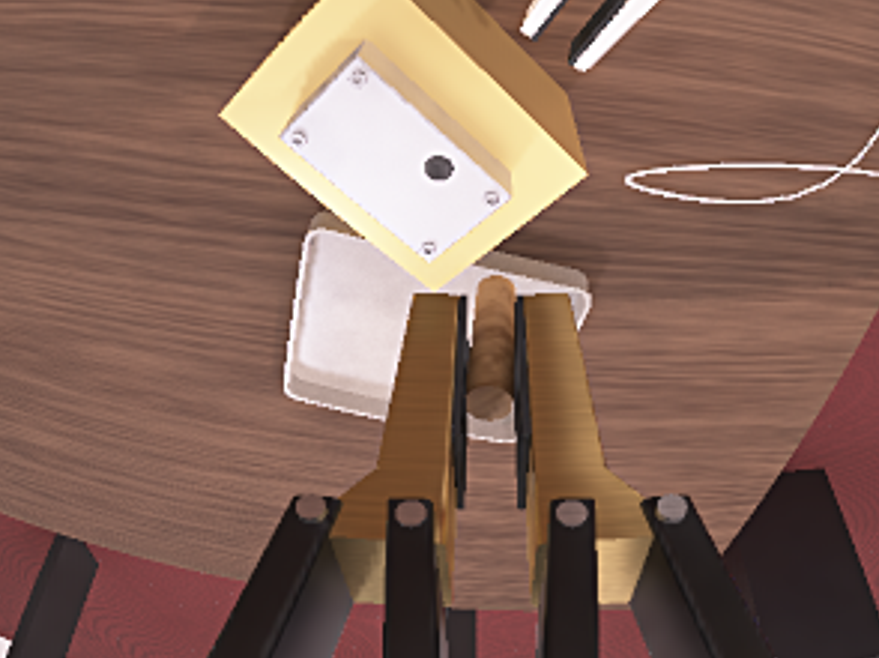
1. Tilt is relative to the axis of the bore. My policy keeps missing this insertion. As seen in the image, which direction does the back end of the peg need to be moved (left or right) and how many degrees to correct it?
Right, 3.1 degrees
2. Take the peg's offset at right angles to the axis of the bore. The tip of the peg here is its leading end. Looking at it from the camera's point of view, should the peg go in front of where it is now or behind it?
behind
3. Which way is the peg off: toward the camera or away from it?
Toward the camera, 9.7 mm.
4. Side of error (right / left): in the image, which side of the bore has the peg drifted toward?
Right
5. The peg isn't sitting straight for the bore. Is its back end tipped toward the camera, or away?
Toward
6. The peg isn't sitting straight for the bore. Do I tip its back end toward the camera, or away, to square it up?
Away
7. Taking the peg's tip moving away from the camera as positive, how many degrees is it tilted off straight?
5.6°
